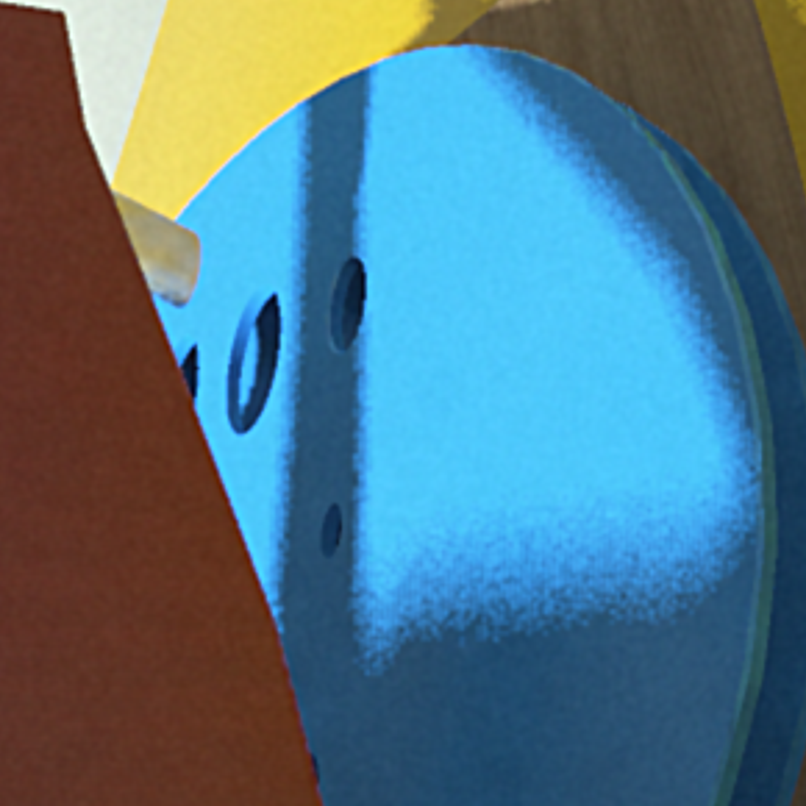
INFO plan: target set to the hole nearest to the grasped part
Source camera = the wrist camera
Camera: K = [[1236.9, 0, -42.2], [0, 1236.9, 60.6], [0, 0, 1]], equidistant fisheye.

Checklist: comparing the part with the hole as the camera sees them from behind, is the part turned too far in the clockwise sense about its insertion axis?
No
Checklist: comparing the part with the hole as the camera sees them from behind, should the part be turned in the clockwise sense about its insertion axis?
Yes
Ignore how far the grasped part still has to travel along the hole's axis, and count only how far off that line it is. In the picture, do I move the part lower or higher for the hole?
Move it higher in the picture.
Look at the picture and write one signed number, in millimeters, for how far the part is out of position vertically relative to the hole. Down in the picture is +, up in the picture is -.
+4.2 mm
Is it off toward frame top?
No
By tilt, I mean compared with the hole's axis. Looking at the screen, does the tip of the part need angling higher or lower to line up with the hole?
Higher
